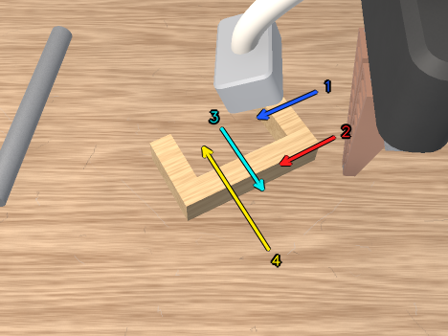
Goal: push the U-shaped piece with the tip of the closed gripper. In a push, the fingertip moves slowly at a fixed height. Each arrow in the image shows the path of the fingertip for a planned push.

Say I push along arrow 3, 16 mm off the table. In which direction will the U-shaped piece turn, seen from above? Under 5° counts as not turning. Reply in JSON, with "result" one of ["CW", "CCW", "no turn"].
{"result": "no turn"}
